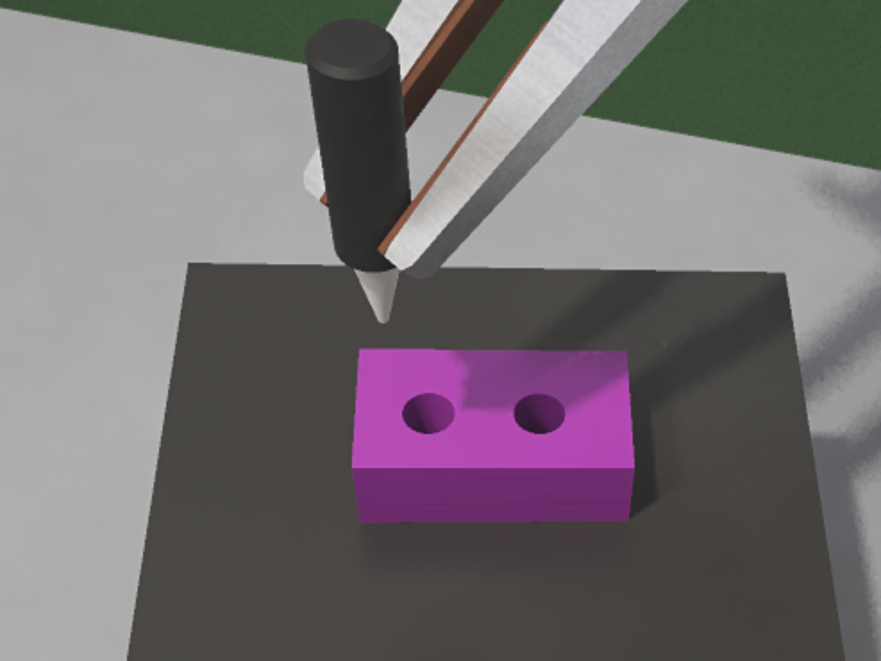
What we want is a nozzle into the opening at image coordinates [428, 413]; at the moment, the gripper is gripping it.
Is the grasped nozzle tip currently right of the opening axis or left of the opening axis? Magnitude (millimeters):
Left, 6.1 mm

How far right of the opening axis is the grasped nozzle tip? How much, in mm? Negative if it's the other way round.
-6.1

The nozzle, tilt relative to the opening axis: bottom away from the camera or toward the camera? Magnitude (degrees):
0°

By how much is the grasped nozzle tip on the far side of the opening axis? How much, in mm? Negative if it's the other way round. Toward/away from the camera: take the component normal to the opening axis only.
-8.4

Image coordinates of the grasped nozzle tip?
(383, 319)

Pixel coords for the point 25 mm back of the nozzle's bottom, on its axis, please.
(369, 202)

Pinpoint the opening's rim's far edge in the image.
(426, 393)

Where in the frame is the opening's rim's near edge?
(430, 433)

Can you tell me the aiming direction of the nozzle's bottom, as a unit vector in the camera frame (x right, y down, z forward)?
[-0.10, 0.56, 0.82]

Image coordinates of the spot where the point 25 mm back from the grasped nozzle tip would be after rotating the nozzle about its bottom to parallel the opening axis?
(371, 202)
